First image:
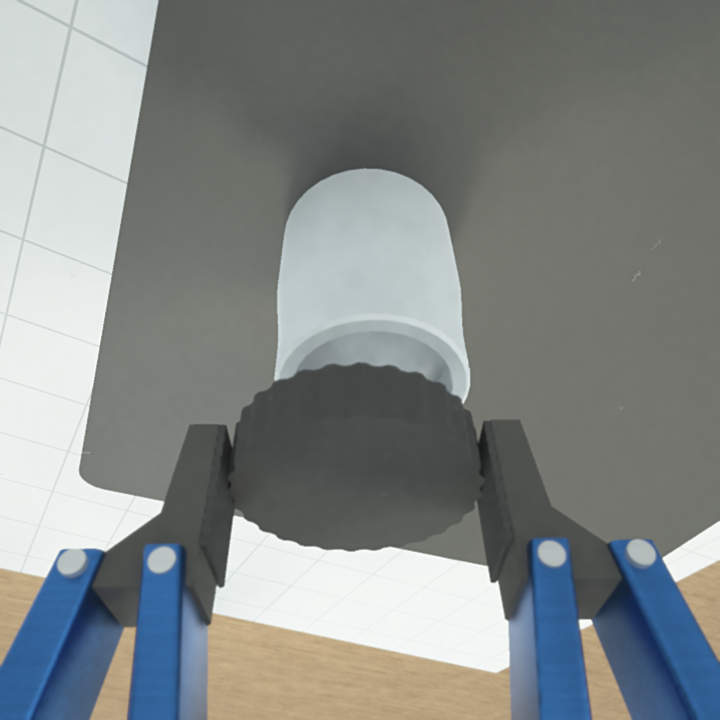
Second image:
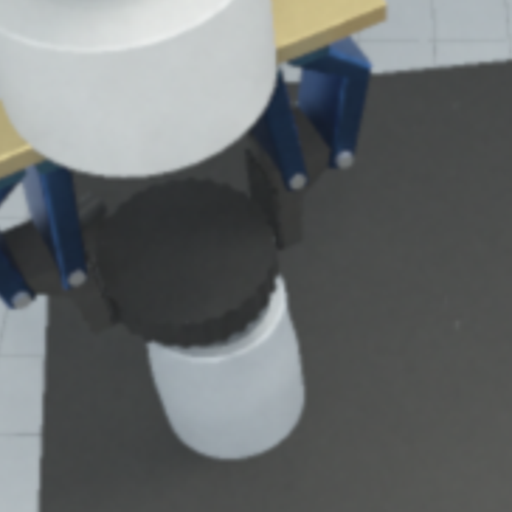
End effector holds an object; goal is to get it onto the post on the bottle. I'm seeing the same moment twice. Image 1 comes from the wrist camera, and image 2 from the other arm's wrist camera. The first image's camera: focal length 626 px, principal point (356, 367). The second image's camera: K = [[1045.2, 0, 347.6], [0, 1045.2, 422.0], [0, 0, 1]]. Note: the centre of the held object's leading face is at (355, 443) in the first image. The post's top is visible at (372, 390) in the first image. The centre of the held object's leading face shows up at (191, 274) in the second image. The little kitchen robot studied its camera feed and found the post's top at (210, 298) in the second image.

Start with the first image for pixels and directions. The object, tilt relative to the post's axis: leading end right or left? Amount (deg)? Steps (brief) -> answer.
Leading end at (355, 443)
10 mm back along its center line: (355, 482)
If it were straight, that would be at (355, 481)
The difference has a component of 0.1 px right
At about 4.78 px/mm, that's 0.1 / 4.78 = 0.0 mm
Its back end leans asin(0.0 / 10) = 0° that way
Answer: 0°

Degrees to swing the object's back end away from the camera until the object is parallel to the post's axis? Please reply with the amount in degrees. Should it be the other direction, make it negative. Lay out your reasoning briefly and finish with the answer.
If it were straight, the object would be seen about 52° from end-on
It's seen about 55° from end-on
Its back end leans 55 - 52 = 3° away from the camera, so its leading end points towards the camera
Answer: -3

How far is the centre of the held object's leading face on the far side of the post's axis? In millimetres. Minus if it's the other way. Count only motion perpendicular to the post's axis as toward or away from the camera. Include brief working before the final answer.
The first image: leading end at (355, 443), post at (372, 390)
The second image: leading end at (191, 274), post at (210, 298)
Let g be the gap along the axis, d the offset away from the first image's camera, and s the offset to the right in the first image
s ≈ -4.2 mm
In the first image it looks 11.4 mm out along the axis: 0.74 g + 0.68 d + 0.01 s = 11.4
In the second image it looks 8.2 mm out along the axis: 0.61 g - 0.76 d + 0.21 s = 8.2
Solving: g = 15.2 mm, d = 0.3 mm
Answer: 0.3

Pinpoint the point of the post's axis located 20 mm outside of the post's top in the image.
(375, 459)

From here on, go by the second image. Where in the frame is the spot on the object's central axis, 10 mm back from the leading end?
(186, 254)

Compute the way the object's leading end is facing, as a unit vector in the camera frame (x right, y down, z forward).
[0.01, 0.46, 0.89]

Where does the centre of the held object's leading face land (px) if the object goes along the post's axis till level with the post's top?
(199, 304)

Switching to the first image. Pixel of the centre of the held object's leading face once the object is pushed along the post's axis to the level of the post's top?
(354, 392)

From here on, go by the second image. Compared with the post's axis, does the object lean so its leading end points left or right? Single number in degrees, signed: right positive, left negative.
-1

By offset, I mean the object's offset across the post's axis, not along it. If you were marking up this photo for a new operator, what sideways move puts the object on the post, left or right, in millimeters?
Right, 4.0 mm
